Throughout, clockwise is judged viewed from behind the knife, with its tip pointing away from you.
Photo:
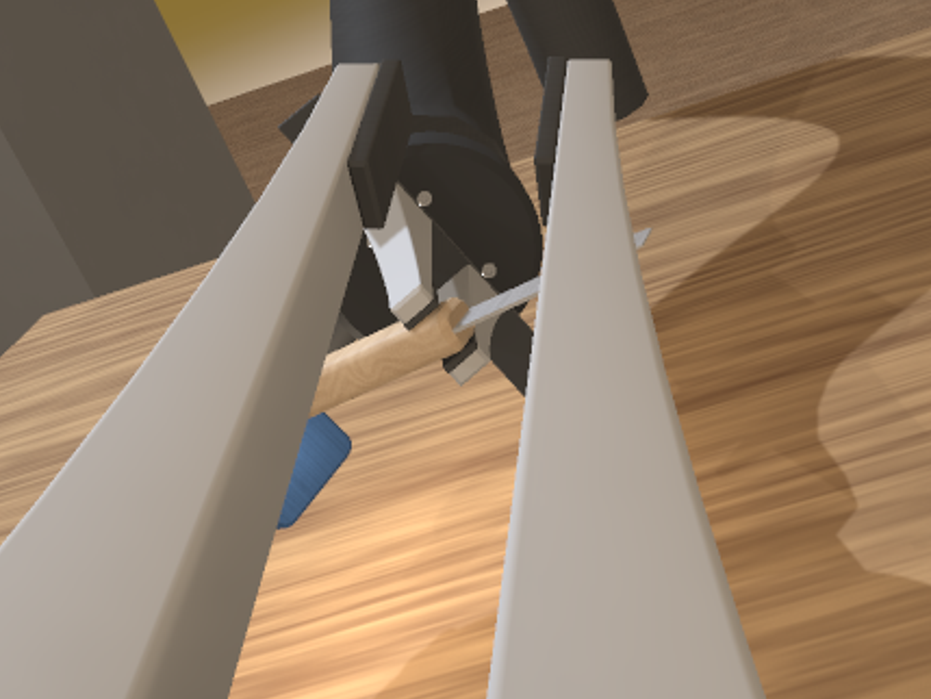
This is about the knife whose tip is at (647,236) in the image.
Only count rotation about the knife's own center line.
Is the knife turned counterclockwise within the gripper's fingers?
Yes
